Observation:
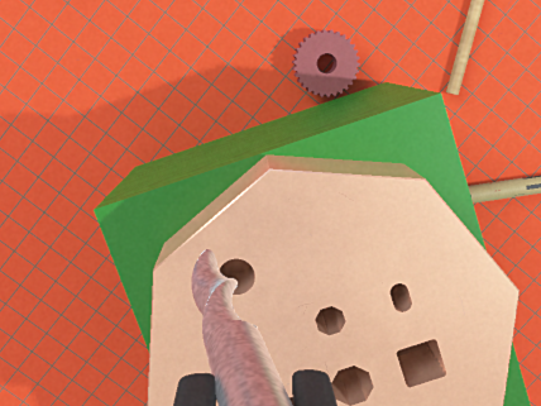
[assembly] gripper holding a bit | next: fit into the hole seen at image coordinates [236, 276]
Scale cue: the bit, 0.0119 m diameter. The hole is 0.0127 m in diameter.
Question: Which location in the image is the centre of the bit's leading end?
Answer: [208, 269]
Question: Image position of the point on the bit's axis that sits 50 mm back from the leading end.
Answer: [233, 343]
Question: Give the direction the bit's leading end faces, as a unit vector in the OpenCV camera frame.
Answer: [-0.18, -0.15, 0.97]
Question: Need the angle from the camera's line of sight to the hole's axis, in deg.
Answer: 19°
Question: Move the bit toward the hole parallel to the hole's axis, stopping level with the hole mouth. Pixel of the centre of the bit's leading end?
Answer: [214, 237]
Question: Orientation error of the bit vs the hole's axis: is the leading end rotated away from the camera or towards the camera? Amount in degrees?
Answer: Away, 2°
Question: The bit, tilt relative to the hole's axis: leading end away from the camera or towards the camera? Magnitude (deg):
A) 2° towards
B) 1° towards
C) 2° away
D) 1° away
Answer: C
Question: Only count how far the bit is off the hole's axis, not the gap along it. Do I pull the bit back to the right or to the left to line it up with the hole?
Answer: right
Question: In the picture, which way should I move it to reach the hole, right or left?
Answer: right
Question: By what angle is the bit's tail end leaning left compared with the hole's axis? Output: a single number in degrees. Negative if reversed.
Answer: -9
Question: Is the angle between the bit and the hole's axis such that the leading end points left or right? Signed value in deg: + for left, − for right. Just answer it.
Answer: 9
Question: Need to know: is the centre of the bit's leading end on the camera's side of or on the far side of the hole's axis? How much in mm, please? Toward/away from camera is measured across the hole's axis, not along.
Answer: Camera's side, 13.0 mm
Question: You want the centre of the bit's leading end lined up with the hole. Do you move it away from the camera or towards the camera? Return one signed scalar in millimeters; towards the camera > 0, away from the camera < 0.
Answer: -13.0
